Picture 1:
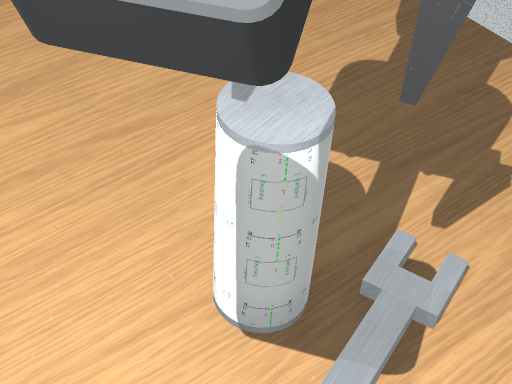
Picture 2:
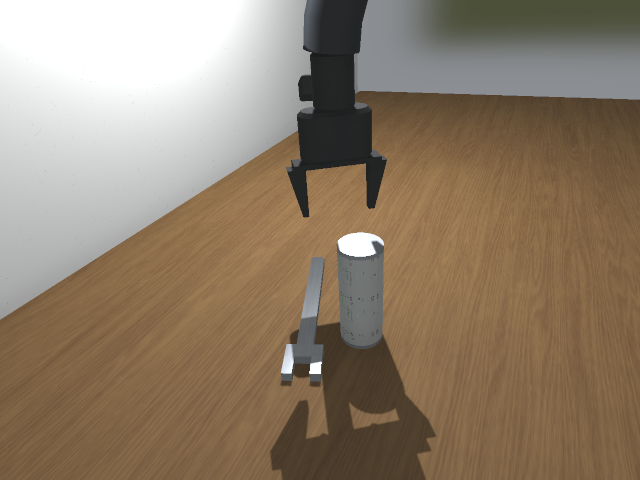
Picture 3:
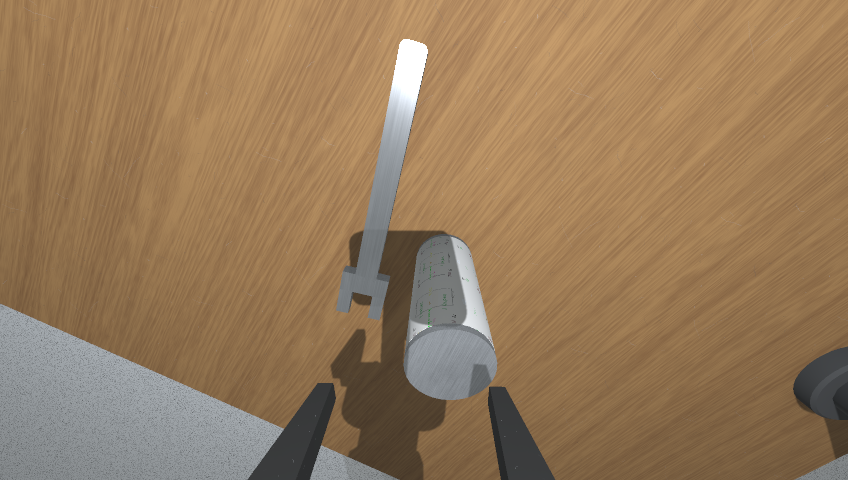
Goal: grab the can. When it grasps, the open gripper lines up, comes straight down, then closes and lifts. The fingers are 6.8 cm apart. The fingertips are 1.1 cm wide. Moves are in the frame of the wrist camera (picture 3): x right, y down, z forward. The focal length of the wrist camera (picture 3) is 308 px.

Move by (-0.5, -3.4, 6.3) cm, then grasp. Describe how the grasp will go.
A finger hits the can on the way in.

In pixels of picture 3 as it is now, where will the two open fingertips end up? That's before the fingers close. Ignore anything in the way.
(355, 290) and (460, 291)
